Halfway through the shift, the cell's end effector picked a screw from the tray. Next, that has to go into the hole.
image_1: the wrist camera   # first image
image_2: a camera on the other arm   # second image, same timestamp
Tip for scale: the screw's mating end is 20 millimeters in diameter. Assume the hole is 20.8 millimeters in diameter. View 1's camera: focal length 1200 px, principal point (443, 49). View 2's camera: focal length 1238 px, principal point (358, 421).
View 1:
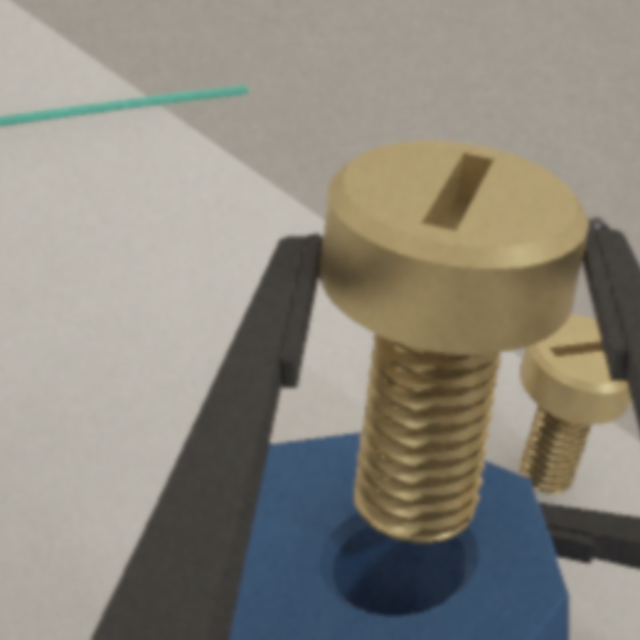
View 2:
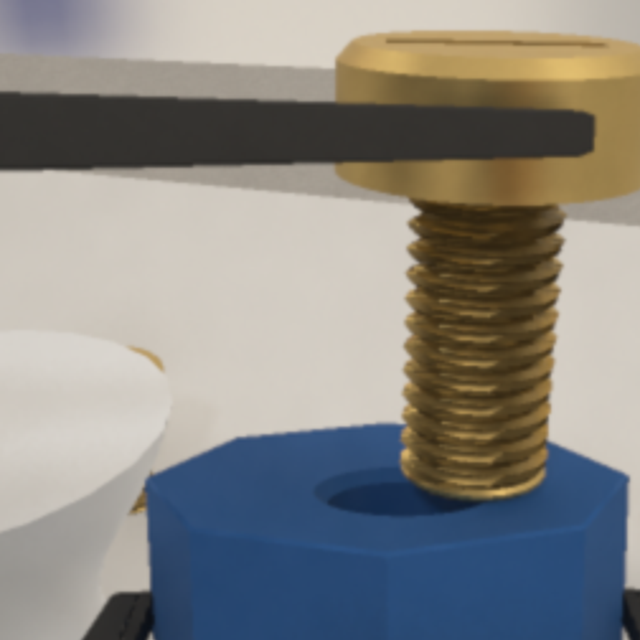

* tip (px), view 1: (414, 502)
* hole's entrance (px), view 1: (399, 555)
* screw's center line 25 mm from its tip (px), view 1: (434, 369)
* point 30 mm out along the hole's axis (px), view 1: (388, 387)
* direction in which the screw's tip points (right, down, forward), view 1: [-0.13, 0.94, 0.32]
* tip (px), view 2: (472, 472)
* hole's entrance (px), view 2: (403, 489)
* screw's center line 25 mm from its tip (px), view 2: (482, 293)
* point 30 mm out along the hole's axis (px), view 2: (402, 267)
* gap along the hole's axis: 2.4 mm
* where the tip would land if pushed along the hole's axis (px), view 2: (472, 489)
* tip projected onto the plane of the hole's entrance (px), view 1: (415, 514)
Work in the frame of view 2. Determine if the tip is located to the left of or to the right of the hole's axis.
right
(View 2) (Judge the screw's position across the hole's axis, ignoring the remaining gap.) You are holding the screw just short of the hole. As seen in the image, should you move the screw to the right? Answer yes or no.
No
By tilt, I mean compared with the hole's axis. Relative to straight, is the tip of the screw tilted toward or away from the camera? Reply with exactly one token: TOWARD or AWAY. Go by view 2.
AWAY
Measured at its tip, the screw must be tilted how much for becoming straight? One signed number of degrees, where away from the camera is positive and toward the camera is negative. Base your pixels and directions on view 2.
-9°
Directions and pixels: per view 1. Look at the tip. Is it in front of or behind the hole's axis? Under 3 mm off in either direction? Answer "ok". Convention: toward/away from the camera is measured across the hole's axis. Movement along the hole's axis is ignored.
behind
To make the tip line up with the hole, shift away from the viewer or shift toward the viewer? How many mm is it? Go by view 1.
8.8 mm toward
